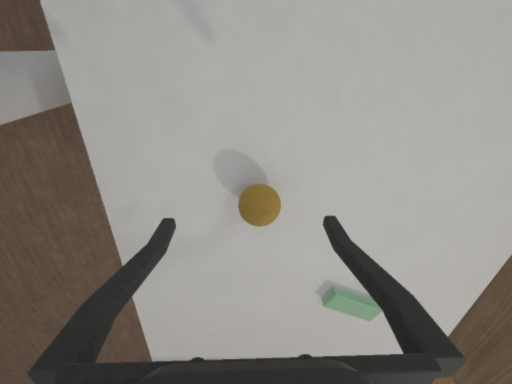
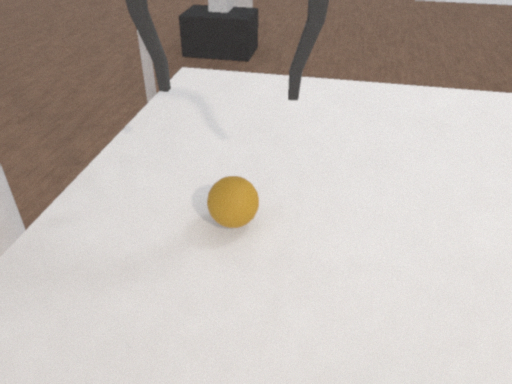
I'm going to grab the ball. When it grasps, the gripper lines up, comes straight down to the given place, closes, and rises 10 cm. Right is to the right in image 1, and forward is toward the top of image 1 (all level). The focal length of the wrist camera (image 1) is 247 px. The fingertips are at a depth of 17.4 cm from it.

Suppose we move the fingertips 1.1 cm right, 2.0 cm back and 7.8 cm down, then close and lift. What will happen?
It slips out as the fingers close.

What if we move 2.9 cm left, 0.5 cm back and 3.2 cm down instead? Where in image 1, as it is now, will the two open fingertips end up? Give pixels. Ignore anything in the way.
[150, 205] and [277, 203]

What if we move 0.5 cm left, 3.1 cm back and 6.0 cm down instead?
[191, 211] and [297, 210]

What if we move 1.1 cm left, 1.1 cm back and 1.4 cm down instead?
[168, 224] and [302, 222]

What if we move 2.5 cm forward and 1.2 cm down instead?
[174, 184] and [323, 182]

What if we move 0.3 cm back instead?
[176, 226] and [322, 224]

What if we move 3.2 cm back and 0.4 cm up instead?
[181, 260] and [318, 258]

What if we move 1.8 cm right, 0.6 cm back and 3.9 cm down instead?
[210, 200] and [331, 198]
